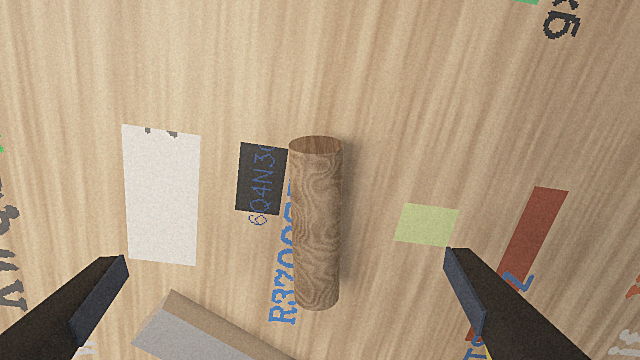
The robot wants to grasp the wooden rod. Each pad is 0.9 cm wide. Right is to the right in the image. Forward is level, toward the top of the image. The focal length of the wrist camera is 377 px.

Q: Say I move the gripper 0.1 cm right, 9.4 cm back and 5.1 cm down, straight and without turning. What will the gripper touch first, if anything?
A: The steel bar

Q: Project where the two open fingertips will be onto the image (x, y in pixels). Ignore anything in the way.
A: (204, 342) and (393, 337)
